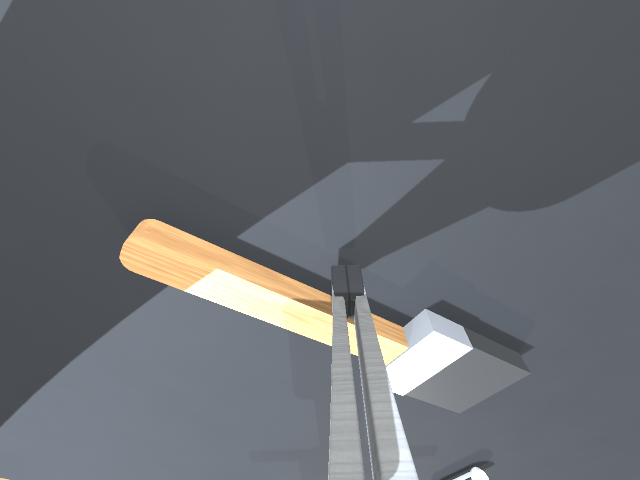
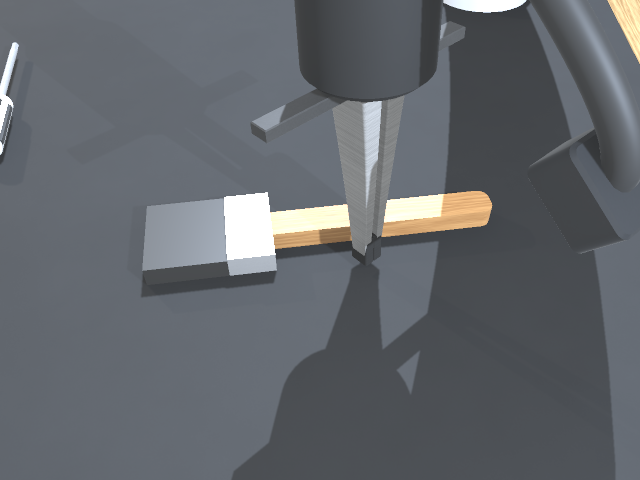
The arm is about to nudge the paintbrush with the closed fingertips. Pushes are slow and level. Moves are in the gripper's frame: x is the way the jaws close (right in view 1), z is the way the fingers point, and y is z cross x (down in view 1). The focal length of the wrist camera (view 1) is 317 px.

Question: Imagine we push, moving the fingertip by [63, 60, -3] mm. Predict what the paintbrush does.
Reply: It slides, and turns clockwise by about 15° (seen from above).

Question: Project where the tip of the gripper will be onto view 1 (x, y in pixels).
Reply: [462, 355]

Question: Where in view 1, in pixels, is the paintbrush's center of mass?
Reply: [385, 343]

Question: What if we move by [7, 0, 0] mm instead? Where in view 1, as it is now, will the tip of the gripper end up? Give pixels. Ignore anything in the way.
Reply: [363, 273]

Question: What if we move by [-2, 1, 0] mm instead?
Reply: [339, 275]

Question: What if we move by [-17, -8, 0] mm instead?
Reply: [303, 261]

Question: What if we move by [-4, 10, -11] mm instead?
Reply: [337, 310]
